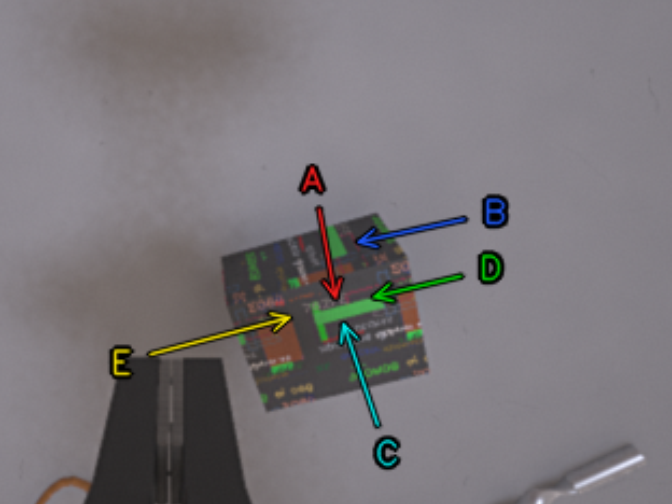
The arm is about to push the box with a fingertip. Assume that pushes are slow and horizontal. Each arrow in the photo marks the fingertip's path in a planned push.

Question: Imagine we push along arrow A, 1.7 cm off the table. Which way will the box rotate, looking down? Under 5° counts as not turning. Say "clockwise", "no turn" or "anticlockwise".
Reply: clockwise
